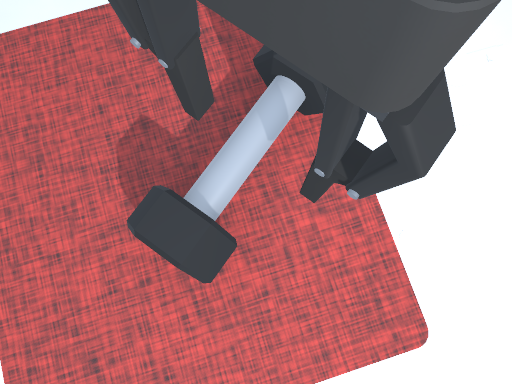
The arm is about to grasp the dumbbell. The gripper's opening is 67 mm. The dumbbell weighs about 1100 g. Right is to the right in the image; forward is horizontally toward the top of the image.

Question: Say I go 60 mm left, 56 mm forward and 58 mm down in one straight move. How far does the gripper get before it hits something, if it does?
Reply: About 51 mm
